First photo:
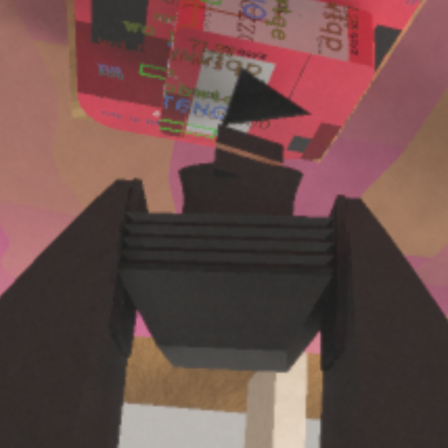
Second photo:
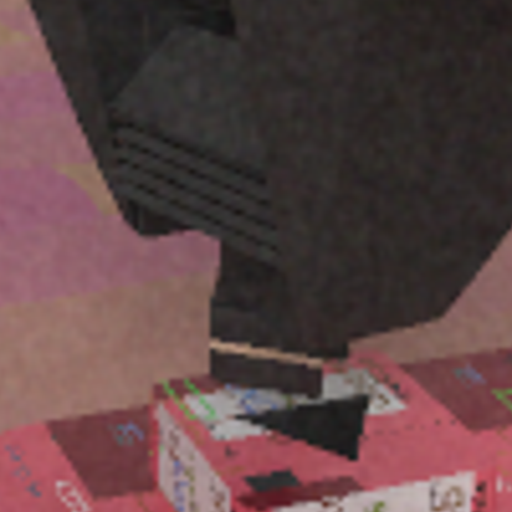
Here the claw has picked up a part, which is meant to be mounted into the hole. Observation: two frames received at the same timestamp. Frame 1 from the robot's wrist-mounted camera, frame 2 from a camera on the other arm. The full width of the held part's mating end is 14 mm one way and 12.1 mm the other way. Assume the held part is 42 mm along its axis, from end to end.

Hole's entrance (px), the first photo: (258, 103)
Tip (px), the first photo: (242, 143)
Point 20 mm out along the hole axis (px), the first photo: (251, 196)
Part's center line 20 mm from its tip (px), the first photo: (235, 237)
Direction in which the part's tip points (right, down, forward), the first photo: [0.06, -0.91, 0.41]
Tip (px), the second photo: (277, 377)
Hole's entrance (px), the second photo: (319, 423)
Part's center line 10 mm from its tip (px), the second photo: (279, 300)
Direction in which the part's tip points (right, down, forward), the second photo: [-0.10, 0.88, 0.46]
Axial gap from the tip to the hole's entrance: 0.0062 m
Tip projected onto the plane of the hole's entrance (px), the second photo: (276, 424)
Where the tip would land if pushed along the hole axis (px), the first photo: (244, 117)
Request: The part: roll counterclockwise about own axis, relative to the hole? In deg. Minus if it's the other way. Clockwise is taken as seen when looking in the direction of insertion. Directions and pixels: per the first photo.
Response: 17
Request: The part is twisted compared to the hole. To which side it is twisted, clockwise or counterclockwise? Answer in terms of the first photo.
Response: Counterclockwise
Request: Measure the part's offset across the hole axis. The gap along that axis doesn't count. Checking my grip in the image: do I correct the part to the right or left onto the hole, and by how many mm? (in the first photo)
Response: Right, 2.4 mm
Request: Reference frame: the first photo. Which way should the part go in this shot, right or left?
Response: It should go right.
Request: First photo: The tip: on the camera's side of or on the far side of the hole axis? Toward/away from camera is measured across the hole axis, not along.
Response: Far side
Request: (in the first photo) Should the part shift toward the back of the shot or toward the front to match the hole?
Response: Toward the front
